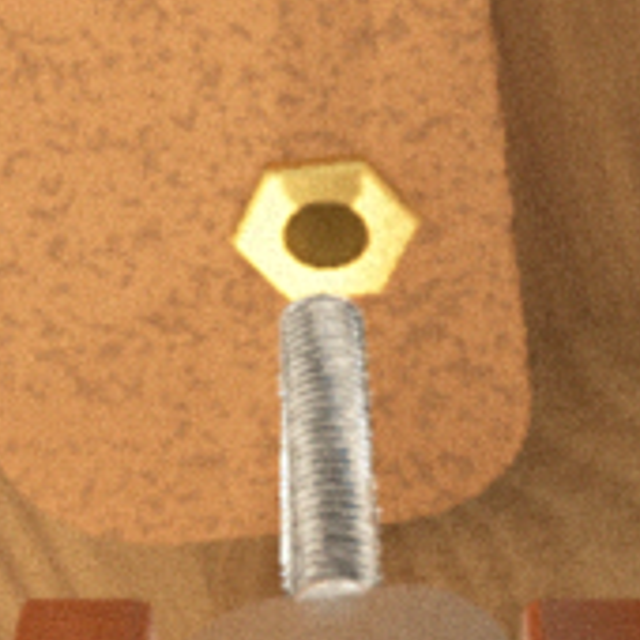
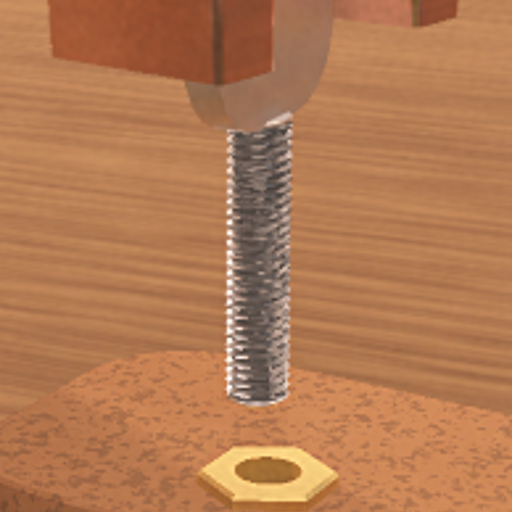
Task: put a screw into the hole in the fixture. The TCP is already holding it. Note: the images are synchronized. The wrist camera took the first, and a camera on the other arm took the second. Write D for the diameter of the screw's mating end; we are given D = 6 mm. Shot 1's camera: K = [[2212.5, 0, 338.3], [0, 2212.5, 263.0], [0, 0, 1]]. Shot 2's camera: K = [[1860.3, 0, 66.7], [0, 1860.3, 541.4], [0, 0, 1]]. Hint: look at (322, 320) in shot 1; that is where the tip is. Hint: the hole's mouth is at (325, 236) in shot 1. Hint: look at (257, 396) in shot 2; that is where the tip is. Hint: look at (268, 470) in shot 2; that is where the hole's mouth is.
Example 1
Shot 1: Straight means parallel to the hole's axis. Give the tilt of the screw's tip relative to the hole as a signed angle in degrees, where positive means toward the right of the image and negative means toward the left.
-2°
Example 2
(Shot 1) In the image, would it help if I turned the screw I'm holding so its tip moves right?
Yes
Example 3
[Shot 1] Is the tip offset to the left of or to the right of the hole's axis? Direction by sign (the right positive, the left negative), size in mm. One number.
-0.2
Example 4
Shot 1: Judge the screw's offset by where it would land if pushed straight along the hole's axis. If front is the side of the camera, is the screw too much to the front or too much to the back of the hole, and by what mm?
Too much to the back, 1.7 mm.
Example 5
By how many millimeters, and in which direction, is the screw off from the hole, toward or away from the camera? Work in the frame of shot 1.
1.7 mm away from the camera
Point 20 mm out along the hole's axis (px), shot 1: (324, 429)
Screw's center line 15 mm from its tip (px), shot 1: (329, 473)
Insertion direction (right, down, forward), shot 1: [0.00, -0.63, 0.77]
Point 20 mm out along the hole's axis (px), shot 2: (275, 271)
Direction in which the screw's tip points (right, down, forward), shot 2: [0.04, 0.88, 0.47]
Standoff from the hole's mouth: 7.2 mm
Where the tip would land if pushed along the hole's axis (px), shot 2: (254, 465)
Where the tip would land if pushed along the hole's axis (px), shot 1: (322, 255)
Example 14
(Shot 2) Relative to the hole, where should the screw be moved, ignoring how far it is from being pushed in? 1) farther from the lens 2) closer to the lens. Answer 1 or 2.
2
